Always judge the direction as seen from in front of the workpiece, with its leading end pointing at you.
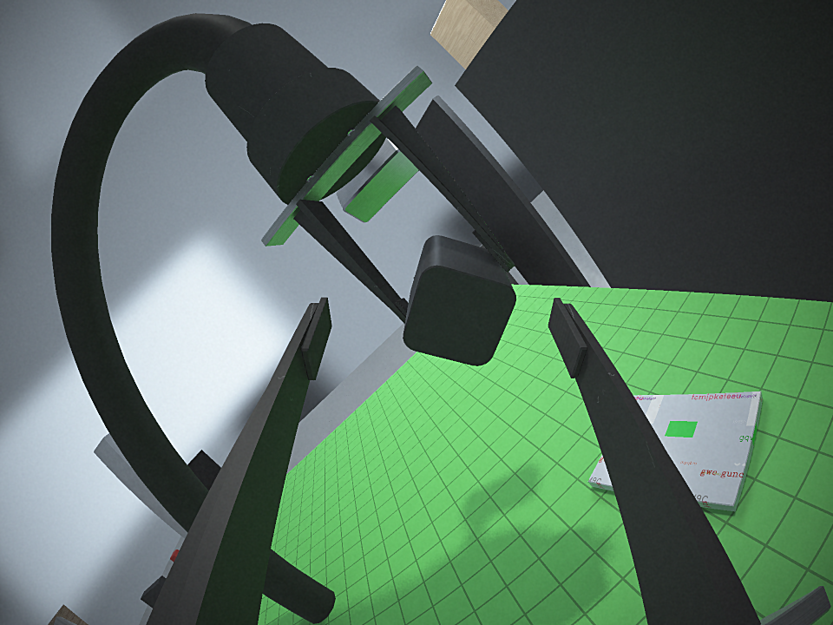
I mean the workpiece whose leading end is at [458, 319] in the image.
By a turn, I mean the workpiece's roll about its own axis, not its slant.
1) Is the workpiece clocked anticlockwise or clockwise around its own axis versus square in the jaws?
anticlockwise

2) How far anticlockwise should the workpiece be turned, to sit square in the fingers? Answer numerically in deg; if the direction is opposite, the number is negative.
-30
